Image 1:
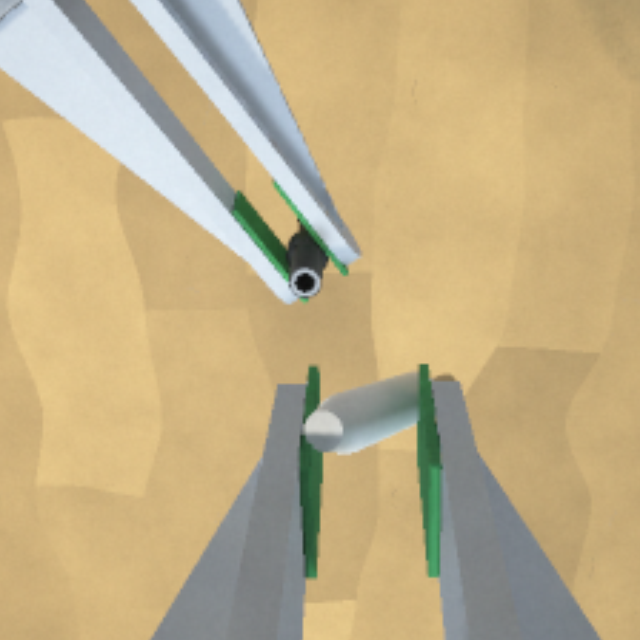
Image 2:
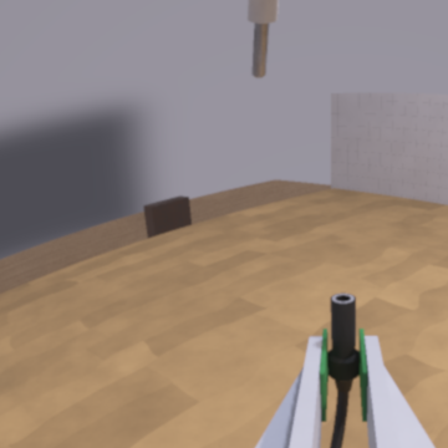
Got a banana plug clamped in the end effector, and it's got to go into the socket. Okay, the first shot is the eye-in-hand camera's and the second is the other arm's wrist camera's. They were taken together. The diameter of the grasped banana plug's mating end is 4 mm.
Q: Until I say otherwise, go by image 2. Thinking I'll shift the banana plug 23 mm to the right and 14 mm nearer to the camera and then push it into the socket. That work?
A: No. Swing the banana plug's back end 6 deg to the left and 28 deg further from the camera, pivoting on its leading end. Then make that move, and guide it straight in.
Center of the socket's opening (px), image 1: x=305, y=282
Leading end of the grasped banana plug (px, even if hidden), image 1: x=447, y=384
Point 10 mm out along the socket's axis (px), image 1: x=304, y=297
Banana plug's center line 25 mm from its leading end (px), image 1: x=400, y=402
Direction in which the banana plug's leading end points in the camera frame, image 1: [0.35, -0.15, 0.92]
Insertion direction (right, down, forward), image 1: [-0.03, -0.46, 0.89]
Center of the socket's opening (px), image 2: x=343, y=298
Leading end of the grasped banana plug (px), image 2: x=258, y=75
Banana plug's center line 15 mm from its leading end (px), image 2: x=261, y=29
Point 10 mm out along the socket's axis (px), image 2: x=342, y=267
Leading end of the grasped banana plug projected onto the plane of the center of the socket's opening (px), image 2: x=270, y=284
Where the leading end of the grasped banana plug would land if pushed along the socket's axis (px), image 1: x=419, y=266
